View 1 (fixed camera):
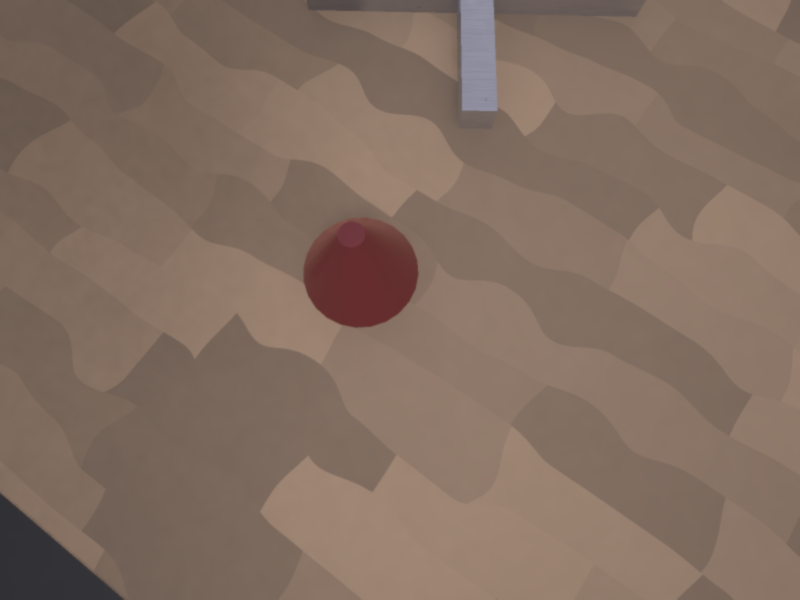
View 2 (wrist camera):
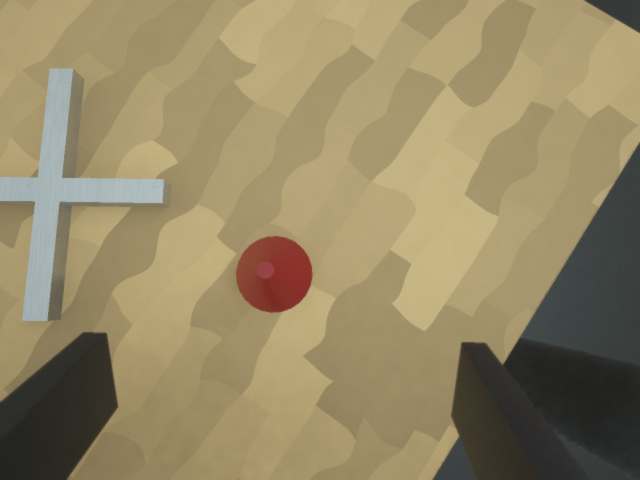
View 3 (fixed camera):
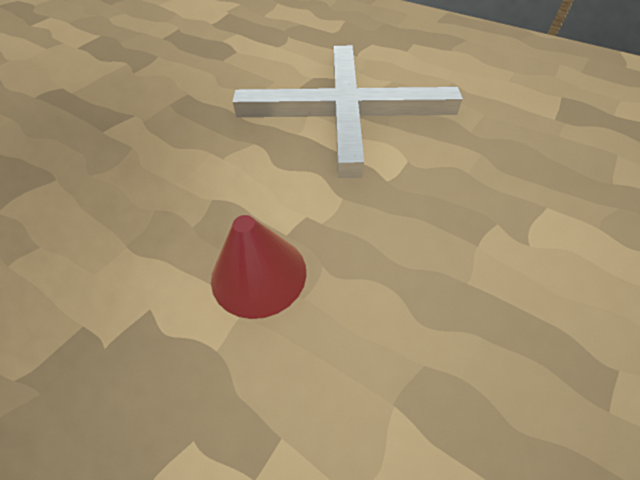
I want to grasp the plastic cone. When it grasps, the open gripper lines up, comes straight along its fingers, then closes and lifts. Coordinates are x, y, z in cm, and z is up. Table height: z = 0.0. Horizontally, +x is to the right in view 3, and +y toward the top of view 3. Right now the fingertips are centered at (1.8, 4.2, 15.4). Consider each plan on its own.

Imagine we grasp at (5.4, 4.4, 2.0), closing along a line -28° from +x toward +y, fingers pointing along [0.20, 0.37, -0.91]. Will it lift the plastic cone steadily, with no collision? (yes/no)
no

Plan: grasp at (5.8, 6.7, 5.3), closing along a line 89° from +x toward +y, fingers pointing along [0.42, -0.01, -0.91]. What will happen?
The fingers miss it, and close on air.
